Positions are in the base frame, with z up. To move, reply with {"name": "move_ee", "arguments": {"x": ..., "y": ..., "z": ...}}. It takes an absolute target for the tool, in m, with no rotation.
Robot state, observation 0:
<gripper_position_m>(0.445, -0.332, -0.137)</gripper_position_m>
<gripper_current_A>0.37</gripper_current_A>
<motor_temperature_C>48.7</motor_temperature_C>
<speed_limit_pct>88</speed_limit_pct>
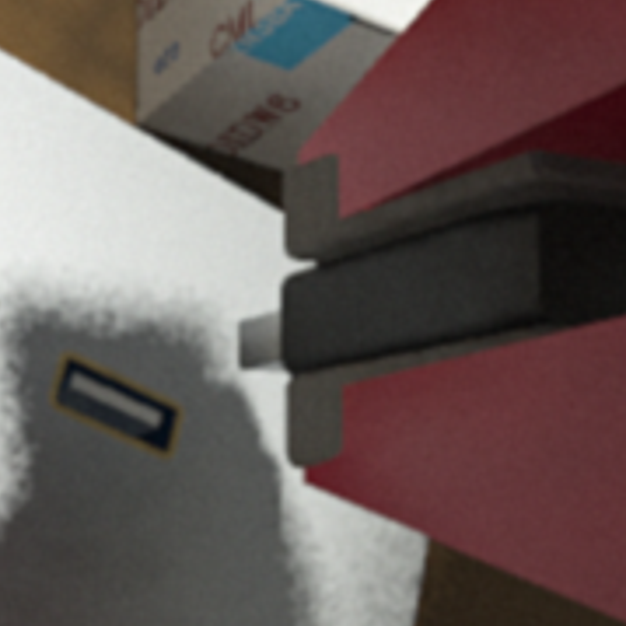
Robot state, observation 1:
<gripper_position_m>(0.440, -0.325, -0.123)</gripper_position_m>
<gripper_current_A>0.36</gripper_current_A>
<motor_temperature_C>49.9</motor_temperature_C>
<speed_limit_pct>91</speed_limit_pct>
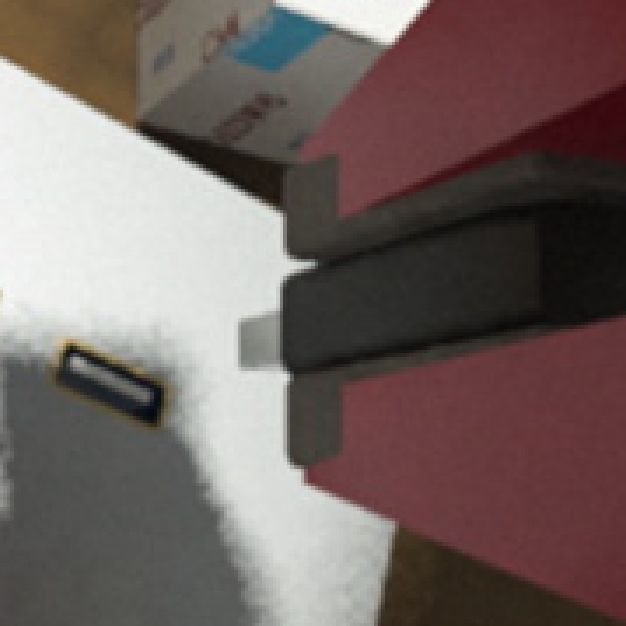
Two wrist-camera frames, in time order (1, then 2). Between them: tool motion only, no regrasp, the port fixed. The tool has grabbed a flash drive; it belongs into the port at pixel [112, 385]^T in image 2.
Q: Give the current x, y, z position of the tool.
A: (0.440, -0.325, -0.123)
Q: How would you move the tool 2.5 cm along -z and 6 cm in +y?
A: {"name": "move_ee", "arguments": {"x": 0.440, "y": -0.265, "z": -0.148}}
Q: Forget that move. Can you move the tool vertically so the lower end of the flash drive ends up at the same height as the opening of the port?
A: {"name": "move_ee", "arguments": {"x": 0.440, "y": -0.325, "z": -0.153}}
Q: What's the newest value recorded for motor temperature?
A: 49.9 C
